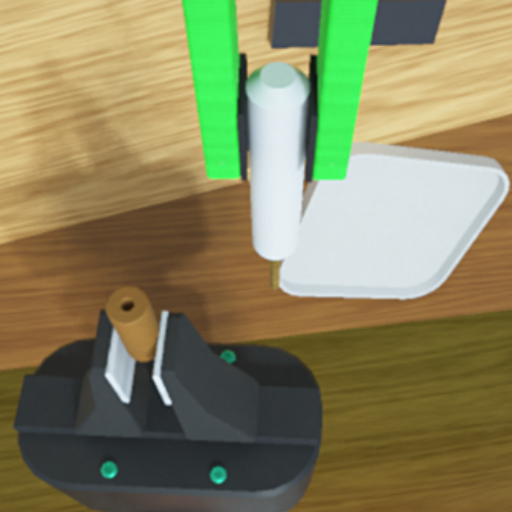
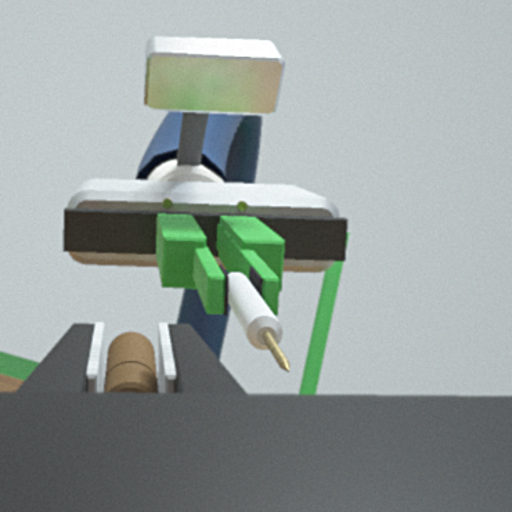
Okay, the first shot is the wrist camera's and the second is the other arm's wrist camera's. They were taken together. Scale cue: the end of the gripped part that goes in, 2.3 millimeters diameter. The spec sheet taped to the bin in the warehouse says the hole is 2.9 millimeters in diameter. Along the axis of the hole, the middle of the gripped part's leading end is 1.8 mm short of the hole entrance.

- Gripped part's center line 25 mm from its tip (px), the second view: (262, 328)
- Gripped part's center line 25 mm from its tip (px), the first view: (275, 231)
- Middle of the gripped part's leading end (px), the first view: (274, 290)
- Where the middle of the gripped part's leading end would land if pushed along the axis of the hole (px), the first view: (274, 294)
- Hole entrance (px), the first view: (127, 304)
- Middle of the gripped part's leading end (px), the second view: (288, 371)
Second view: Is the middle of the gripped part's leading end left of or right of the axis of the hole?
Right
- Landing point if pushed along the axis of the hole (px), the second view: (290, 374)
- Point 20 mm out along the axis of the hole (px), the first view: (107, 261)
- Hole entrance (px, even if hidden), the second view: (131, 354)
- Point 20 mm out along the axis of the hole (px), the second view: (131, 320)
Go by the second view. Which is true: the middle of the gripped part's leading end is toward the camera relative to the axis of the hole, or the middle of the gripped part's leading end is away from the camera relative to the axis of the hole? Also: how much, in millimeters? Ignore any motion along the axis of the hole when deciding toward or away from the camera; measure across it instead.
14.2 mm away
